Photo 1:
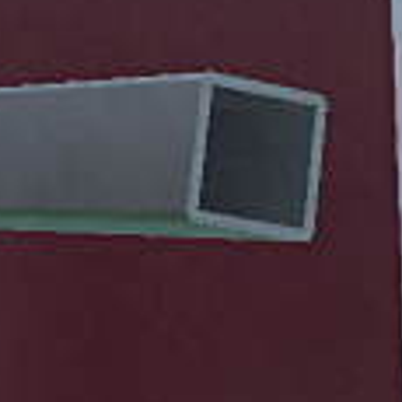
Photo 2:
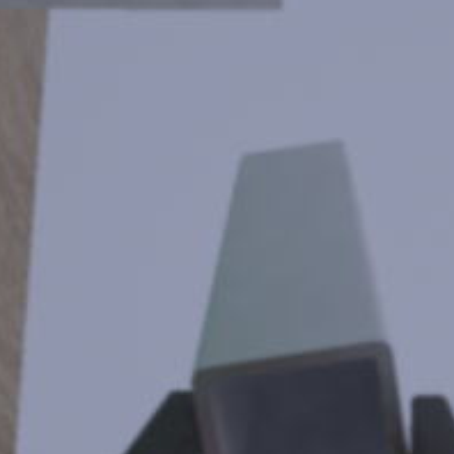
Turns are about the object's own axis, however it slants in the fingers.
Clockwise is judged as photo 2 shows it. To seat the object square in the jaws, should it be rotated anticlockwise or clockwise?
clockwise
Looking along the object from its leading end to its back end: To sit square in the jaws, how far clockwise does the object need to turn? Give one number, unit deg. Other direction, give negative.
-10
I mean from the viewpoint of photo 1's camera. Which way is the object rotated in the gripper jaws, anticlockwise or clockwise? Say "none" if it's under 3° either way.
clockwise
